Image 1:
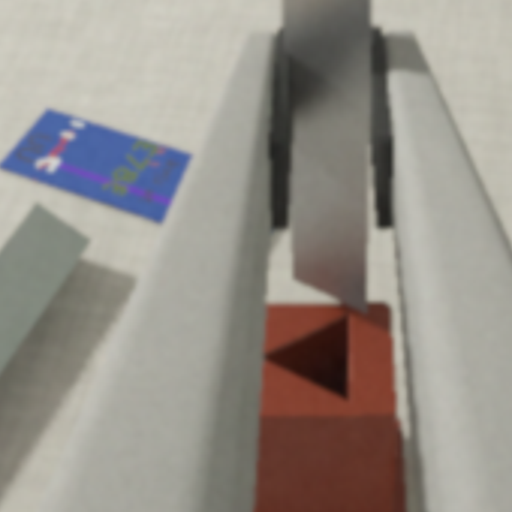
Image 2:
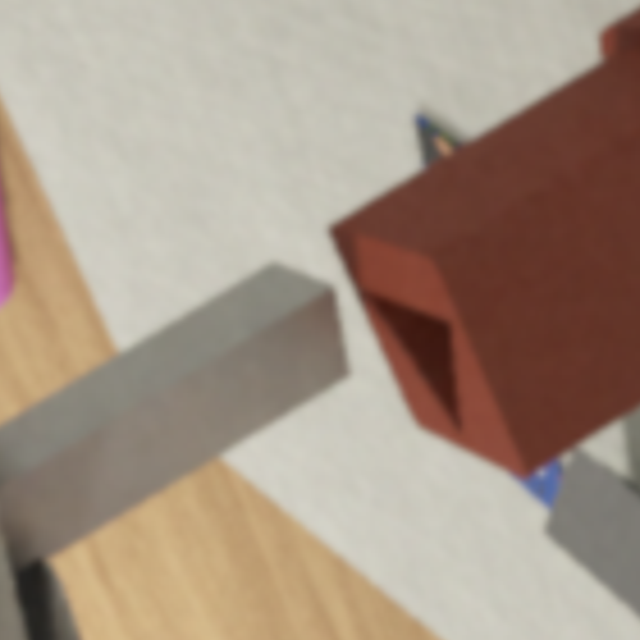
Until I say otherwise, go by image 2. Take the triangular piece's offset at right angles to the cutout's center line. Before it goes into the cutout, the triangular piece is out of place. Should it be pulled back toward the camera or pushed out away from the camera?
Pulled back
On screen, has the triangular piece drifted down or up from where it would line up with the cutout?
Up
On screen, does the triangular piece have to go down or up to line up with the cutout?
Down
